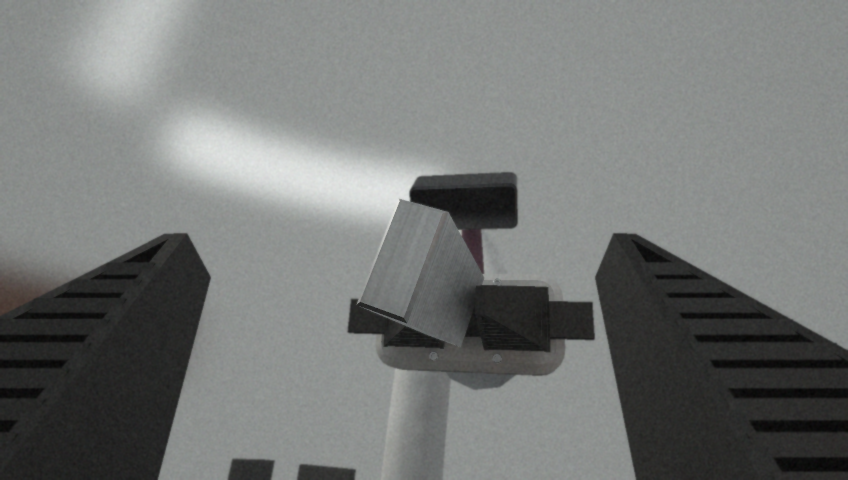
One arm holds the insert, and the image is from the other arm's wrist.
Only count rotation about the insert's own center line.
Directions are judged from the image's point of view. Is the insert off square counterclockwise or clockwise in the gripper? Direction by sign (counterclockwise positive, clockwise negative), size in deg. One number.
-18
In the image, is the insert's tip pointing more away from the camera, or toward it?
Toward
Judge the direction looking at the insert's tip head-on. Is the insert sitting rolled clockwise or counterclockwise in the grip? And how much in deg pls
18° clockwise
